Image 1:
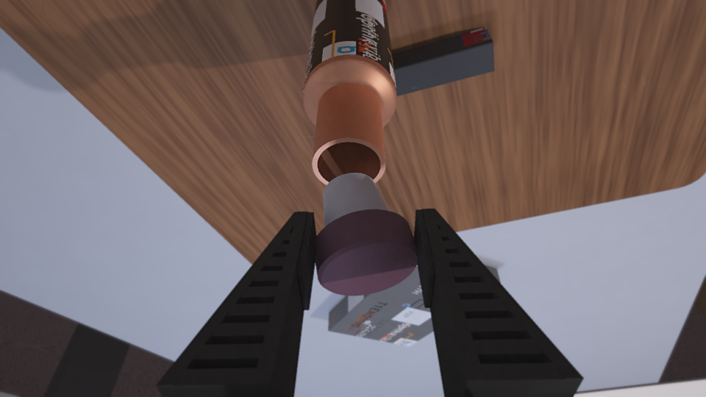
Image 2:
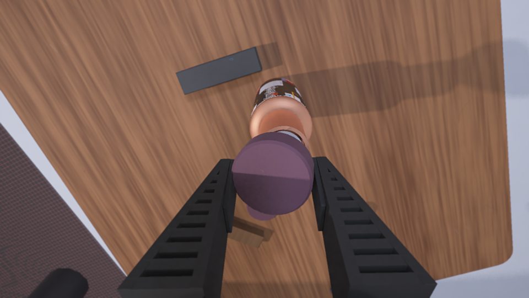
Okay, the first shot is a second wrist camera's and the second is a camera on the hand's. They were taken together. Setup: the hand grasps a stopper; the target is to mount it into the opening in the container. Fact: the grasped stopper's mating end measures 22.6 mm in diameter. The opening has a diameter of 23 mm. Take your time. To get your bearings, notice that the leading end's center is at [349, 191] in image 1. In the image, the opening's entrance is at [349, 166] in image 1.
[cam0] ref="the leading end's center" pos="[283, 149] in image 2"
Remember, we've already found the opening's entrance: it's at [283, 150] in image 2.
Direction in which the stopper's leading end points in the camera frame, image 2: [0.20, -0.36, 0.91]
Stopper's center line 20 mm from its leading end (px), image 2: [276, 166]
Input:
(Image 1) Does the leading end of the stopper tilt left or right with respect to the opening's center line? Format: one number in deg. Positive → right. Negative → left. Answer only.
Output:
-11
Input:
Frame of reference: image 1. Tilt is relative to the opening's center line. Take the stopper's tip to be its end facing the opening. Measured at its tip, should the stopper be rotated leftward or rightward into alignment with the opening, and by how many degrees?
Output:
Rightward, 11°
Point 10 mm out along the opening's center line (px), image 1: [348, 186]
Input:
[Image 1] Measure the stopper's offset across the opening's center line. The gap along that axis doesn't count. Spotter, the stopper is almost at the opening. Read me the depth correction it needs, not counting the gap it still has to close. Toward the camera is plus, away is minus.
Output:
+4.0 mm
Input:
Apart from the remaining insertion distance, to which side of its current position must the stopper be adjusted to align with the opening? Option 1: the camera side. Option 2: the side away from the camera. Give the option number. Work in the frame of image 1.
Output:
1
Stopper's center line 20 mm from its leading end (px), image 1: [361, 237]
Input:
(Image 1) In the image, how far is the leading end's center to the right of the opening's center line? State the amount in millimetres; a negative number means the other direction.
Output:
0.3
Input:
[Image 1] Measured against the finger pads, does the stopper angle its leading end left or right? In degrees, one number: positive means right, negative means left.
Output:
-11
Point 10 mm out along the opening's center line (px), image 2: [284, 158]
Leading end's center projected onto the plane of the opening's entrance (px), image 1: [349, 174]
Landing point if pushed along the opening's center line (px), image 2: [283, 143]
